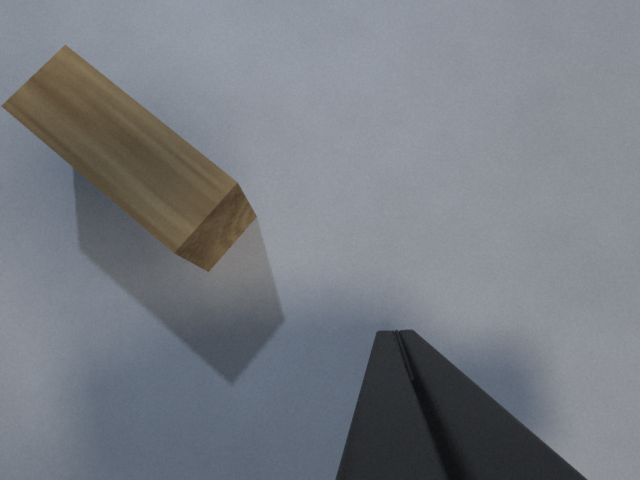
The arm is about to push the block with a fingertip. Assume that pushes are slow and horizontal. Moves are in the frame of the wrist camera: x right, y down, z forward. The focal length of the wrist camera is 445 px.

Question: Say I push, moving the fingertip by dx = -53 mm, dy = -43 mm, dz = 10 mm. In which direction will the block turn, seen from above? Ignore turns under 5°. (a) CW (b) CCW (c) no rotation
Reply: b
